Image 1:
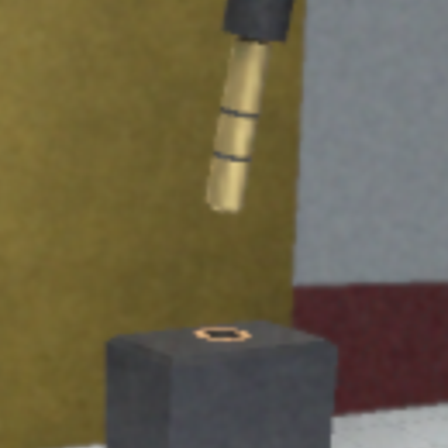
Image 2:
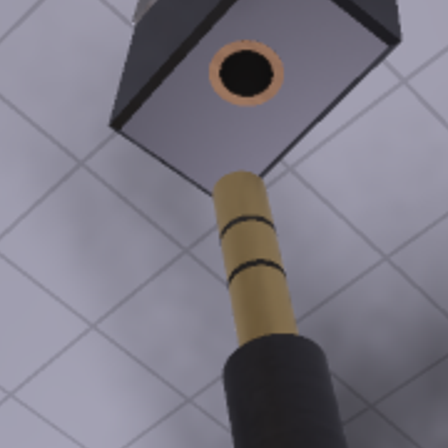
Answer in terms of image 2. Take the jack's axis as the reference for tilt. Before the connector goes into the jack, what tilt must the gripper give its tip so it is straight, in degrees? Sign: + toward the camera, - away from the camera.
-5°
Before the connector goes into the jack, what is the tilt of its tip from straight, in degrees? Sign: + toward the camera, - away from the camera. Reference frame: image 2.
+5°
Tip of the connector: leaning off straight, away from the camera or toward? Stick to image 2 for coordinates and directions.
Toward
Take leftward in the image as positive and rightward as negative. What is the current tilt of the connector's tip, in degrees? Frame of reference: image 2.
10°
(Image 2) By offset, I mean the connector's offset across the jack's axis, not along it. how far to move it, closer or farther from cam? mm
closer, 3.4 mm
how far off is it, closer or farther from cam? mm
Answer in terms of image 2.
farther, 3.4 mm
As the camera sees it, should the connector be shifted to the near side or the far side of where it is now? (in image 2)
the near side
